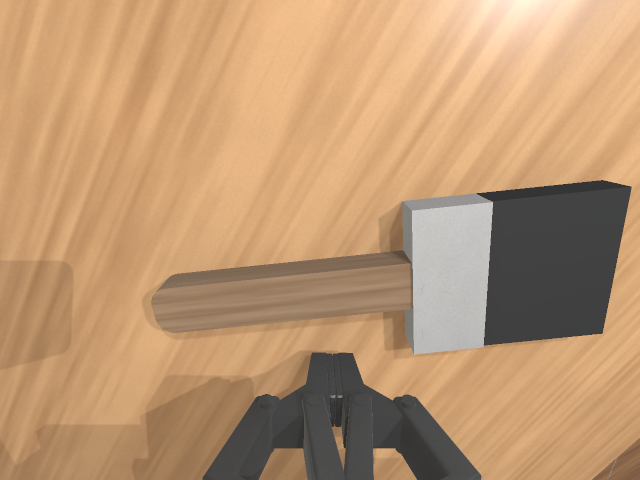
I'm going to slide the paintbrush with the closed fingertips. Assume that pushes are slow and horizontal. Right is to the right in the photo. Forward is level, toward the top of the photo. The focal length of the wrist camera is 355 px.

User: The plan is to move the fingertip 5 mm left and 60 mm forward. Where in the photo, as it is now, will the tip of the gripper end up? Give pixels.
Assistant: (319, 219)

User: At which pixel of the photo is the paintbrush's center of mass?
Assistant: (428, 277)

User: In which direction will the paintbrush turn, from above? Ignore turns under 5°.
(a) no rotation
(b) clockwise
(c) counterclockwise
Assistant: b

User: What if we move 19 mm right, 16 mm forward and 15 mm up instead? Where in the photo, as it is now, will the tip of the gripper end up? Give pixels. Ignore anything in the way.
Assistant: (390, 356)

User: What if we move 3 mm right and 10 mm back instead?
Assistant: (338, 386)

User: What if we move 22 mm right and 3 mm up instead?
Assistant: (388, 371)

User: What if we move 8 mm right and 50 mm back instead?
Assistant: (349, 459)

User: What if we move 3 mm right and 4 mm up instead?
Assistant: (339, 374)
